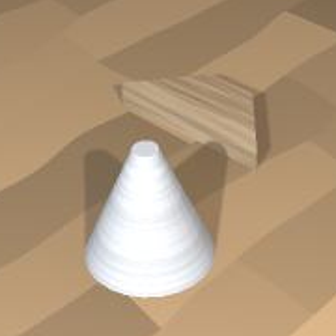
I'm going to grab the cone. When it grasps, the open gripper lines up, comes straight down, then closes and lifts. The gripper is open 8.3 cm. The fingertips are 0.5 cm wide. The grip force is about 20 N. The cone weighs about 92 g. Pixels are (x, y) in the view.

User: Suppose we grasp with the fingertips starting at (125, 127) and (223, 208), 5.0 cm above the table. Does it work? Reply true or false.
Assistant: false
